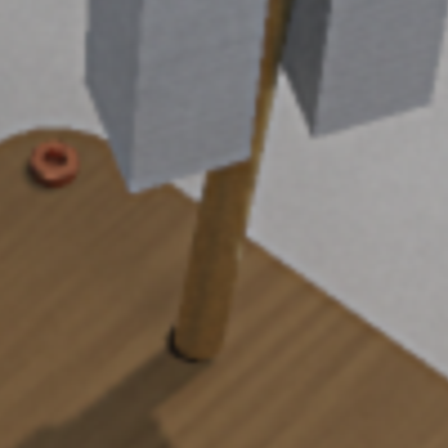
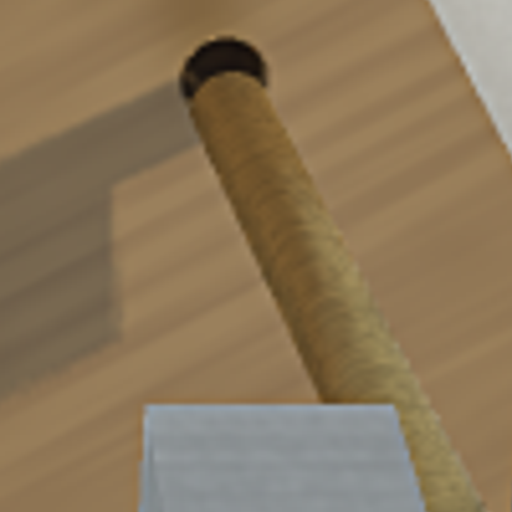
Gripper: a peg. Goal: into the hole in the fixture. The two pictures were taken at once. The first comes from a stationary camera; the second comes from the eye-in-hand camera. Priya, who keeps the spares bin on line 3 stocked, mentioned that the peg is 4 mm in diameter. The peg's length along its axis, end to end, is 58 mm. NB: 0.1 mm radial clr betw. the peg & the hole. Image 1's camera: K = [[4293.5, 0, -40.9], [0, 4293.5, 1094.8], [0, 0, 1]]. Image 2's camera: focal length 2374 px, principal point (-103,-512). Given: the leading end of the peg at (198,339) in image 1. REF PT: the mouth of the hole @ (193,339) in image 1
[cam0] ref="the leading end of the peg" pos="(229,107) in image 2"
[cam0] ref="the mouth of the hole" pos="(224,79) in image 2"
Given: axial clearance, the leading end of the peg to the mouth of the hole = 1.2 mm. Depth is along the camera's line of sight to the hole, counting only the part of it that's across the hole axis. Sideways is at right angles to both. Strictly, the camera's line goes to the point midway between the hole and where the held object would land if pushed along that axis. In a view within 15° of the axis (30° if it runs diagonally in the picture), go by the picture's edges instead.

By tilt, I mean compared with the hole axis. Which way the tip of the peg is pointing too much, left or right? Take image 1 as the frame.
It points too much to the left.

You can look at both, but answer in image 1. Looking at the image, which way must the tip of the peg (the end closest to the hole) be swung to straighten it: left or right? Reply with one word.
right

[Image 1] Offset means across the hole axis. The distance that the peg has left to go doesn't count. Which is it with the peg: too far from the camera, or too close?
Too close to the camera, 0.9 mm.

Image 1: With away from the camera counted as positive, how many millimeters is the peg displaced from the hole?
-0.9 mm
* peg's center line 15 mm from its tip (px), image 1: (222,222)
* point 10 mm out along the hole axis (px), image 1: (200,259)
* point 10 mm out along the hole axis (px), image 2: (269,177)
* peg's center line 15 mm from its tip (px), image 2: (314,282)
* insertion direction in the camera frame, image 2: [-0.08, -0.22, 0.97]
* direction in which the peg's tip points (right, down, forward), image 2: [-0.12, -0.27, 0.96]
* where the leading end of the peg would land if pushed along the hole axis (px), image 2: (224,96)
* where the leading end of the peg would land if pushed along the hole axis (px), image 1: (198,348)

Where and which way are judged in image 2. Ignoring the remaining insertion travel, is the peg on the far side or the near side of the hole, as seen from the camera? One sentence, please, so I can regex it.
It is on the far side.
